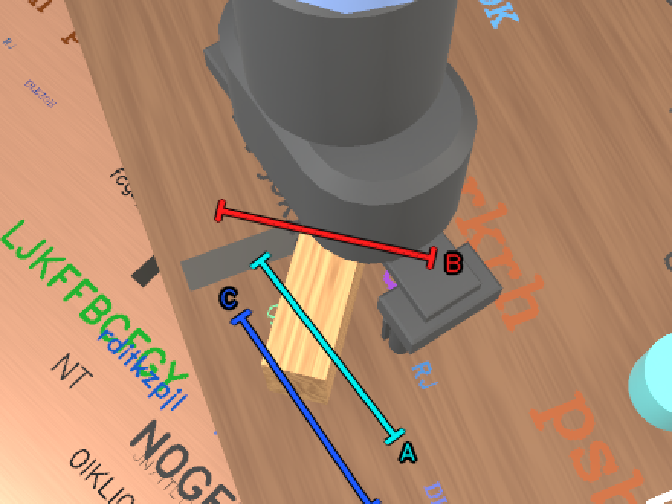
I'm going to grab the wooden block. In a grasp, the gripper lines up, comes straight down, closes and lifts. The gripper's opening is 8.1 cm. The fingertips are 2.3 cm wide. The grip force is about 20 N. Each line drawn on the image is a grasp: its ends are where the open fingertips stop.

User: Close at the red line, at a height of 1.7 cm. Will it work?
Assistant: Yes
